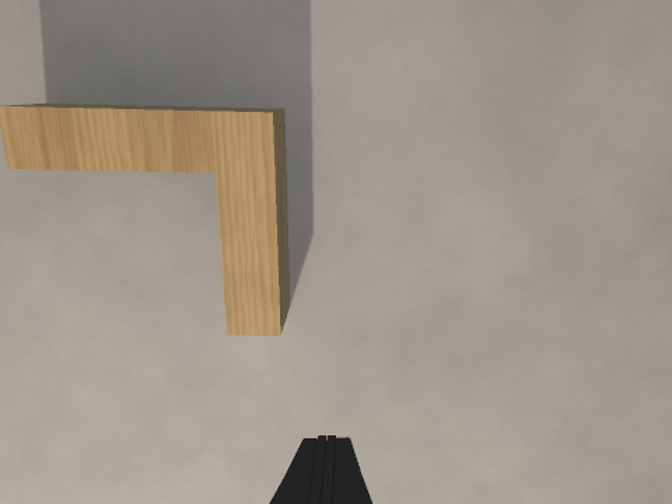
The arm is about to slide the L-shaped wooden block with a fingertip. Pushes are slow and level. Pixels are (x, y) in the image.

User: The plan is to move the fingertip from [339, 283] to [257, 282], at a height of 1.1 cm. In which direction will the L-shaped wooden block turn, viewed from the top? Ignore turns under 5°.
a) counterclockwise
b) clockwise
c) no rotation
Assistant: b
